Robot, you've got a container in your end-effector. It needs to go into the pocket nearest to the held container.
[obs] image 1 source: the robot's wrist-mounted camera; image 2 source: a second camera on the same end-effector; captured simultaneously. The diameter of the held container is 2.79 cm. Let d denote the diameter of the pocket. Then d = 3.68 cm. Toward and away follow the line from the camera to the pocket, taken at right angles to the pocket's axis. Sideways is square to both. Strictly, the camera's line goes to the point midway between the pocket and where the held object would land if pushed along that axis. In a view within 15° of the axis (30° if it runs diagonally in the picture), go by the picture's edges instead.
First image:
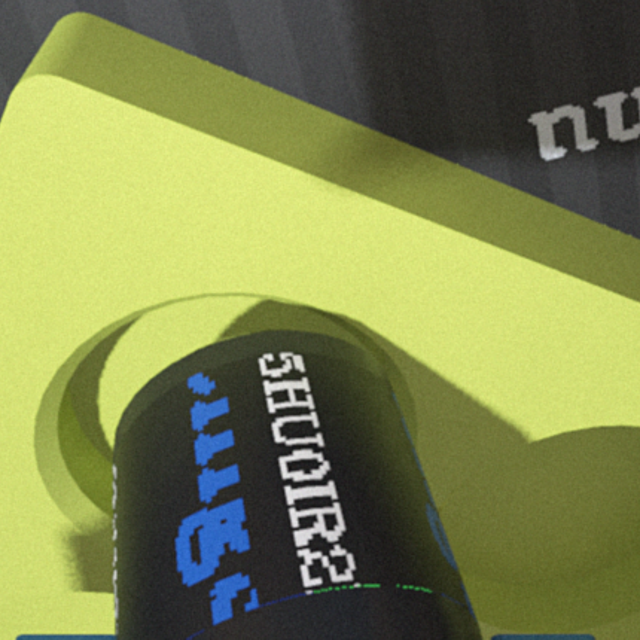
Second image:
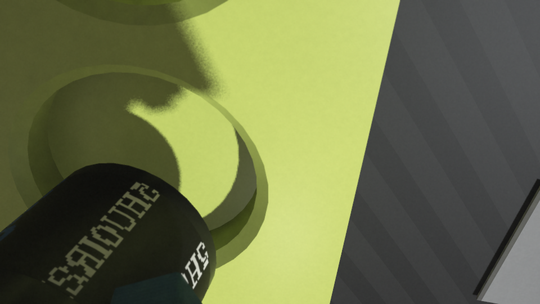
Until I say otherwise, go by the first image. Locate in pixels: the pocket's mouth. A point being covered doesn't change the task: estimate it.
(229, 447)
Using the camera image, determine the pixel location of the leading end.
(255, 414)
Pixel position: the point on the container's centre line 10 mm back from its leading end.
(272, 506)
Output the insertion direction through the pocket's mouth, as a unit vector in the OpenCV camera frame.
[-0.07, -0.41, 0.91]
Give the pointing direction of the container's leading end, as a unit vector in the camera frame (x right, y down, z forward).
[-0.20, -0.52, 0.83]
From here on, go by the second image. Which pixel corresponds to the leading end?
(138, 233)
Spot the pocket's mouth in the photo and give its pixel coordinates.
(138, 186)
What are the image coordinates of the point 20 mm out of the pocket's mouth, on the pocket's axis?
(88, 284)
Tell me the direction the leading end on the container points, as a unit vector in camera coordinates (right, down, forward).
[0.26, -0.46, 0.85]
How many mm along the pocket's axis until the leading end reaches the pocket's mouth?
2.4 mm
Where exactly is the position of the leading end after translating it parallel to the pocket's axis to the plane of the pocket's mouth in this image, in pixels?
(143, 223)
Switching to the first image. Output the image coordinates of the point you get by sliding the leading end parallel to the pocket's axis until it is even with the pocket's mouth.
(254, 396)
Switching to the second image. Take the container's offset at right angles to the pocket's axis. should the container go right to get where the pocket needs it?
no
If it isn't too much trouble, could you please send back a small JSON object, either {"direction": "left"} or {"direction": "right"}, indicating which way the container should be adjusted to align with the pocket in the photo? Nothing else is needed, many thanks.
{"direction": "left"}
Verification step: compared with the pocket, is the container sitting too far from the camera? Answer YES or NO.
YES
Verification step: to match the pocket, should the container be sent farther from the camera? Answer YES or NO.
NO
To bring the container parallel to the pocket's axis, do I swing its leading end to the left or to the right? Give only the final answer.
left
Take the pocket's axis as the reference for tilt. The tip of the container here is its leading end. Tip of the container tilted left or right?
Right
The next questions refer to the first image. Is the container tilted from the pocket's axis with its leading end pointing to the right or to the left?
left
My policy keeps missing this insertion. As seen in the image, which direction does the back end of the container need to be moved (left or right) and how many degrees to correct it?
Left, 8 degrees
